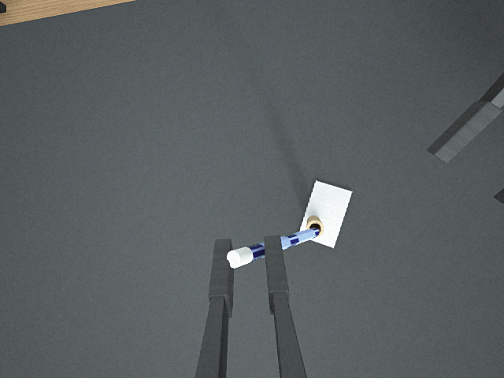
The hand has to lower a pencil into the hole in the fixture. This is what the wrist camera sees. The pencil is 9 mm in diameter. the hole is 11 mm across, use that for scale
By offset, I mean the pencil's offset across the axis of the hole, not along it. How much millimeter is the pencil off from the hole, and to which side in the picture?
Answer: 5.3 mm to the right
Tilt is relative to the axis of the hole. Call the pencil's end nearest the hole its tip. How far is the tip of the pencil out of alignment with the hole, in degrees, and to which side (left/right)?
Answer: 21 degrees, right
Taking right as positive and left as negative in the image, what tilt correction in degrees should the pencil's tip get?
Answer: -21°
